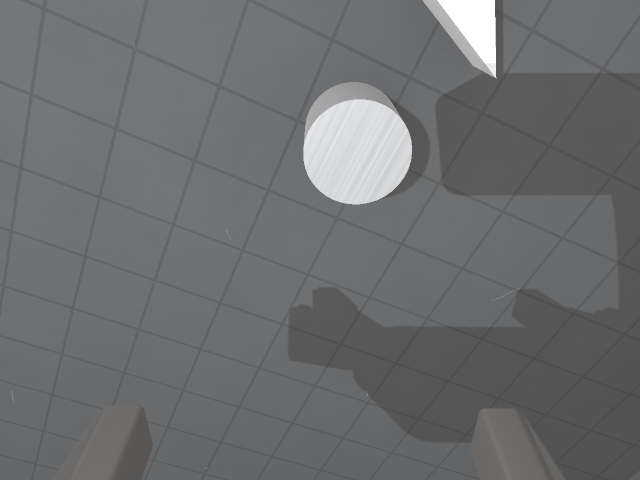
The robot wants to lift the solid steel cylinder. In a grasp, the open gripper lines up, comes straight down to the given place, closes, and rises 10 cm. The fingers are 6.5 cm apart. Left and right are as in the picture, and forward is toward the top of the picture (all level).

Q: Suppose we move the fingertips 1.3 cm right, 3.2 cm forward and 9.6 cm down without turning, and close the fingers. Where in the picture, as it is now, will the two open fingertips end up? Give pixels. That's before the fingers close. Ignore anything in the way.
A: [257, 131] and [444, 134]

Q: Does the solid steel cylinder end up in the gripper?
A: Yes
